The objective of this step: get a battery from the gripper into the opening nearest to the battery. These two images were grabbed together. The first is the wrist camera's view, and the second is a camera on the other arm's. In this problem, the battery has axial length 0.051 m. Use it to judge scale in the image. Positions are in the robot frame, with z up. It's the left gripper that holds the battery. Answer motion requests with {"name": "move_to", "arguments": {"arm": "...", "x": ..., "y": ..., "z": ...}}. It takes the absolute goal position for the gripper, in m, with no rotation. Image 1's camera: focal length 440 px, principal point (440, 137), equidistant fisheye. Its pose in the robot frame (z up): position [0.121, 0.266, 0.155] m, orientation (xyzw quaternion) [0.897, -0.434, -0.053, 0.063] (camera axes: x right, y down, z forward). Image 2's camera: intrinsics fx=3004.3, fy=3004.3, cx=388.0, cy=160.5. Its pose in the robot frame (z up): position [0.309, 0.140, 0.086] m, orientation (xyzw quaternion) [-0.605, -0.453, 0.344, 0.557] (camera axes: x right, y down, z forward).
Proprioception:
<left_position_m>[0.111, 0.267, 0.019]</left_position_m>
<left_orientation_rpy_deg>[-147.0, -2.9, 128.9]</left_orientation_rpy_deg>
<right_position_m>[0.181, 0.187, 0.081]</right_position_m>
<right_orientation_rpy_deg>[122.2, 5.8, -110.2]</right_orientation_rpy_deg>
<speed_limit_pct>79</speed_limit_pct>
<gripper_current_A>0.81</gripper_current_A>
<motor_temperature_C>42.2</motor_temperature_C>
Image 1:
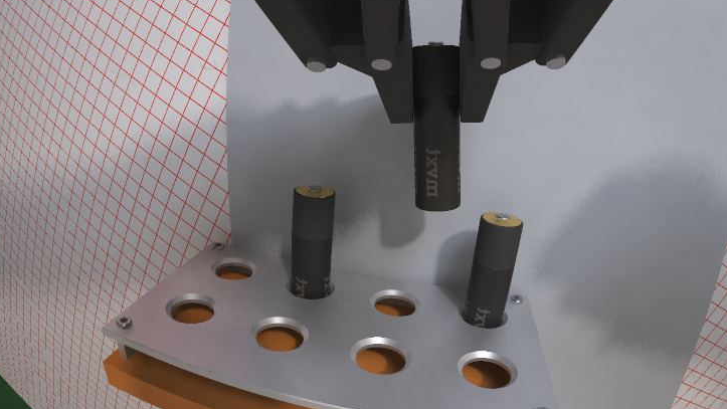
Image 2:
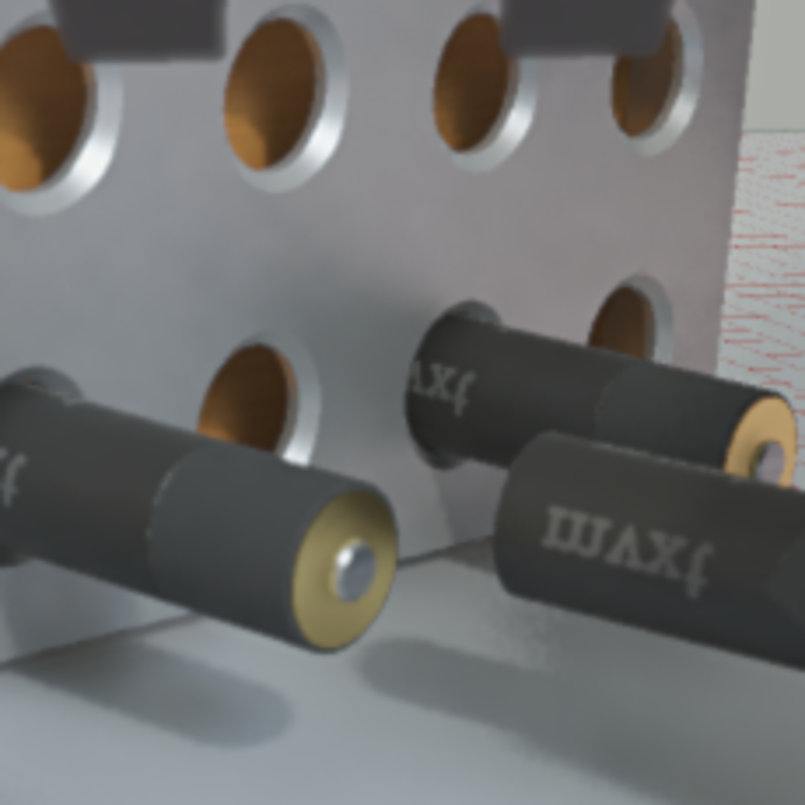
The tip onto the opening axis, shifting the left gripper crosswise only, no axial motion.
{"name": "move_to", "arguments": {"arm": "left", "x": 0.106, "y": 0.276, "z": 0.017}}
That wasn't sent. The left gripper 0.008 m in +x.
{"name": "move_to", "arguments": {"arm": "left", "x": 0.119, "y": 0.267, "z": 0.019}}
